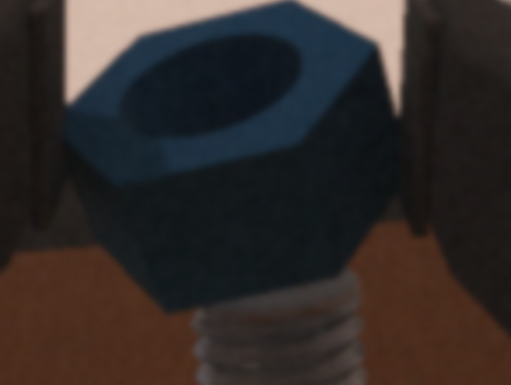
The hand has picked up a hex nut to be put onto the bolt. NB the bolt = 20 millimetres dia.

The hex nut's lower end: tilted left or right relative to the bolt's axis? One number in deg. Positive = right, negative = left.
+12
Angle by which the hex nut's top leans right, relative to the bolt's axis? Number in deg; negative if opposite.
-12
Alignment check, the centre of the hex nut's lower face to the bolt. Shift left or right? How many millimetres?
right, 2 mm
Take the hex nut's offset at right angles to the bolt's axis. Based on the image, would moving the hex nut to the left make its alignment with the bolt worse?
Yes
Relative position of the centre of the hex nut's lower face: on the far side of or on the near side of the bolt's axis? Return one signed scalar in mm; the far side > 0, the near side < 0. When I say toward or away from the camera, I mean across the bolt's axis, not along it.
-1
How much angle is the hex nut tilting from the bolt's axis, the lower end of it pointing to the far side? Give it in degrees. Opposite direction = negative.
+19
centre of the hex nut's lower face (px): (252, 209)
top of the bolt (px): (274, 280)
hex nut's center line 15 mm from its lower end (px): (215, 99)
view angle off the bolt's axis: 72°
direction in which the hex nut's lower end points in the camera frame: [0.27, 0.83, 0.49]
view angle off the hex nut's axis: 57°
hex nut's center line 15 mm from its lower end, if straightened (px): (242, 79)
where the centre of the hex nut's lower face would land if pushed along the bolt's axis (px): (259, 285)
